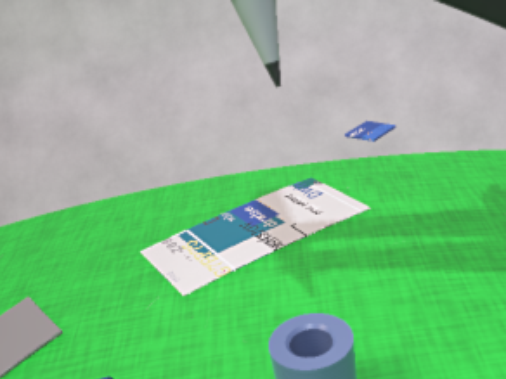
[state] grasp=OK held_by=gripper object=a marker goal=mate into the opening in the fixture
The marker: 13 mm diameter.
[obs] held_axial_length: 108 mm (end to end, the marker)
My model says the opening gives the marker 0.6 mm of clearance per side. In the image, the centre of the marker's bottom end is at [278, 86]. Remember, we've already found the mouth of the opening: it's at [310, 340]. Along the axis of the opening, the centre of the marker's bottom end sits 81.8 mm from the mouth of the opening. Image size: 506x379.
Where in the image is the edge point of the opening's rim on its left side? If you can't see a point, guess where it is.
[289, 343]

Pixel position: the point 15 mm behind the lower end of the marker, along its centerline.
[262, 29]

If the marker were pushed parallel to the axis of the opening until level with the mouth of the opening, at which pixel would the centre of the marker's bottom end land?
[307, 339]

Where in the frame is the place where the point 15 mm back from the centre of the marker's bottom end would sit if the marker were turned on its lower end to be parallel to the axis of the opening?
[274, 28]

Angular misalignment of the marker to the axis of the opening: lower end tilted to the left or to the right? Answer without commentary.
Right

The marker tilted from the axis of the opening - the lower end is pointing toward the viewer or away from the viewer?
Toward

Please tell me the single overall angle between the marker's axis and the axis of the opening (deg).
18.8°
